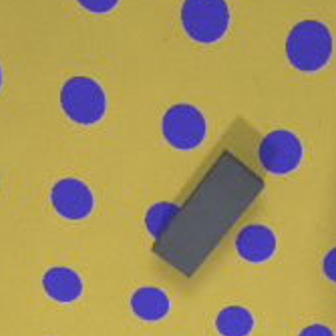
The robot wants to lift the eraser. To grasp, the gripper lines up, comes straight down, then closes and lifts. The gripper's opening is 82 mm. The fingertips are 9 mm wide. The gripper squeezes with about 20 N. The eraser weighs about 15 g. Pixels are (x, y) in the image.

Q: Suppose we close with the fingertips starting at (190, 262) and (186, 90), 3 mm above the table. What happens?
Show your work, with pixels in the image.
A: Way in: a finger hits the eraser at (181, 269).
Answer: A finger hits the eraser on the way in.
